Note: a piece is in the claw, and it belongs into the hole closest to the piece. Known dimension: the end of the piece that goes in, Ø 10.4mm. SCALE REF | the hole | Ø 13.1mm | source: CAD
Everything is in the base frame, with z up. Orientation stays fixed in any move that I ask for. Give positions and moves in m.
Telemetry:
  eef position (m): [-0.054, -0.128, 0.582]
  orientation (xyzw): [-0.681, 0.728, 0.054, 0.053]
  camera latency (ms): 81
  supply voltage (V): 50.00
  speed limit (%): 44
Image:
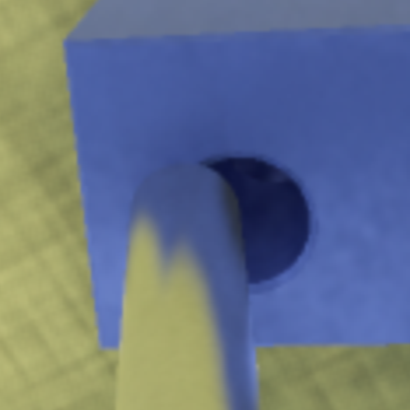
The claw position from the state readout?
[-0.054, -0.128, 0.582]

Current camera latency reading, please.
81 ms

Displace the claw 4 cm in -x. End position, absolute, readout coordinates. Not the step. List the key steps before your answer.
Now at [-0.054, -0.128, 0.582]
Move by [-0.040, 0.000, 0.000]
x: -0.054 - 0.040 = -0.094
y: -0.128 + 0.000 = -0.128
z: 0.582 + 0.000 = 0.582
So: [-0.094, -0.128, 0.582]
